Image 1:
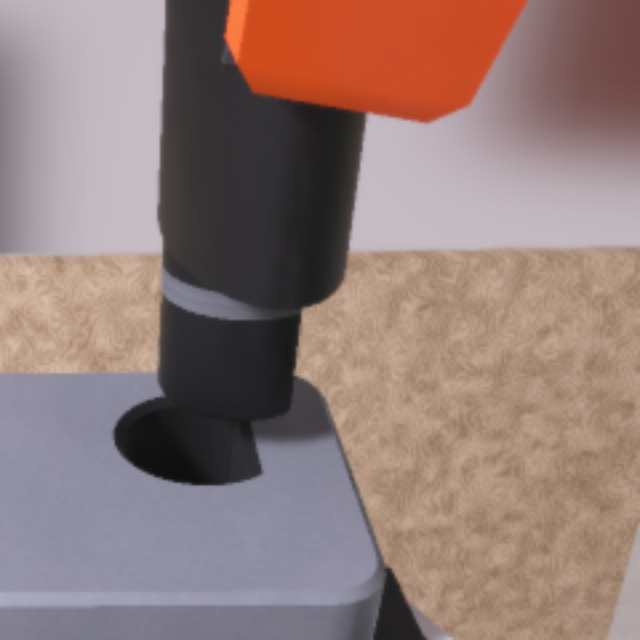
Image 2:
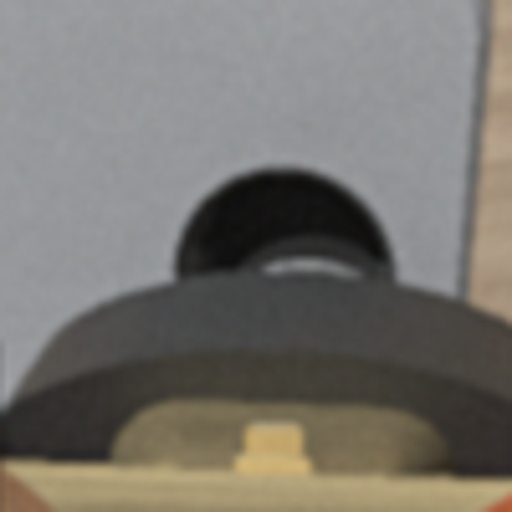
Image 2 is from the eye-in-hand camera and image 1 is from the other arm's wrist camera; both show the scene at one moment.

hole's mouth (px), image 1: (199,436)
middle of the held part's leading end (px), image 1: (233,386)
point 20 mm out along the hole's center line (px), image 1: (215,239)
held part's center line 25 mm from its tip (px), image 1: (256,120)
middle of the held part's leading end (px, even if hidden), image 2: (314,334)
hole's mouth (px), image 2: (285,276)
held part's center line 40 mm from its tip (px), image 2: (283,482)
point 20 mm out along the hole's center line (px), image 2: (253,334)
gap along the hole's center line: 4 mm
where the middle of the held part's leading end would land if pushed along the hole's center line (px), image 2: (319,323)
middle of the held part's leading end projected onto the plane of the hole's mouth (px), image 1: (230,421)
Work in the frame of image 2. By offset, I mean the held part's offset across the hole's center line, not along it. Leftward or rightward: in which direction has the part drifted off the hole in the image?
Rightward
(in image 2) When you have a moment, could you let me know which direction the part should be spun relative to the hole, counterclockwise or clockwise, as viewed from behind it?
Clockwise
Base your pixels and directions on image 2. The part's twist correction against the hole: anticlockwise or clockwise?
The twist correction is clockwise.
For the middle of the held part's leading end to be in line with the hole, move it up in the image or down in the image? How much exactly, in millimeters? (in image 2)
up, 4 mm
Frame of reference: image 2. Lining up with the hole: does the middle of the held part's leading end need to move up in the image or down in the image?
up
